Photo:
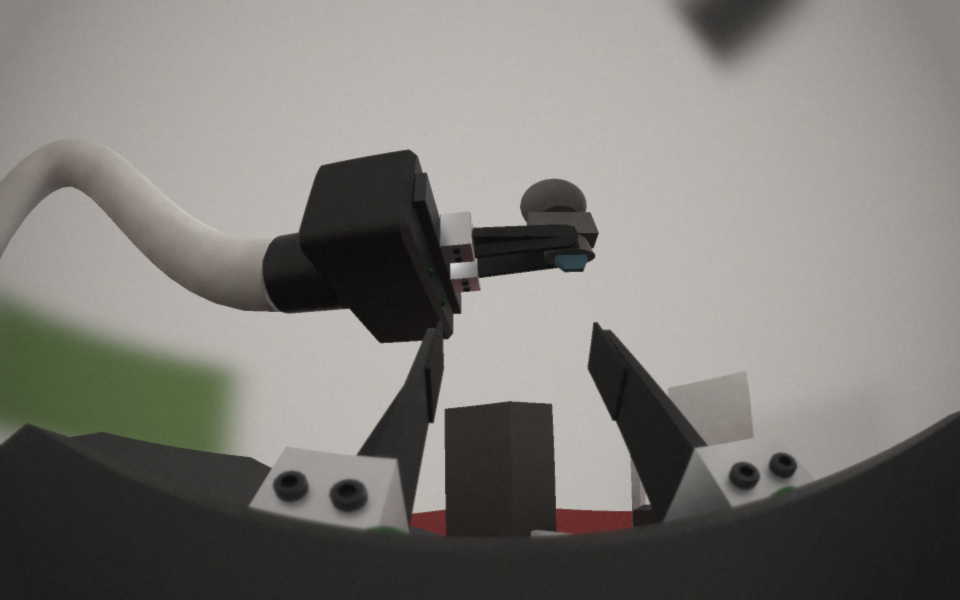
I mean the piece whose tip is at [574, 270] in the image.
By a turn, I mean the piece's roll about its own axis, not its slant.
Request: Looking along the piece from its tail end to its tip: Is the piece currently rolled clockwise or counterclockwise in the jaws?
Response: counterclockwise

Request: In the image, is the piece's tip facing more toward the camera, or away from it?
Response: toward

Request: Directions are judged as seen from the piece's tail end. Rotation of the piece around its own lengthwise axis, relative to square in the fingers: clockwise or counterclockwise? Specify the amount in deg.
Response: counterclockwise, 8 degrees

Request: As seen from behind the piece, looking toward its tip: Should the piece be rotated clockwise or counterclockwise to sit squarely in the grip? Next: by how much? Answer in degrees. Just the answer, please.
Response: clockwise, 8 degrees
